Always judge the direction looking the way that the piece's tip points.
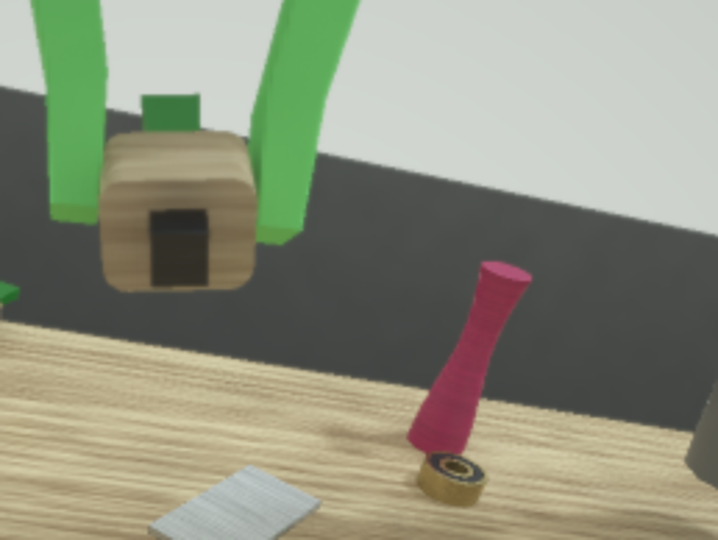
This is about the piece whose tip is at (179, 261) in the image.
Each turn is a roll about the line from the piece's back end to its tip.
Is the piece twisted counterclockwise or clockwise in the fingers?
Clockwise
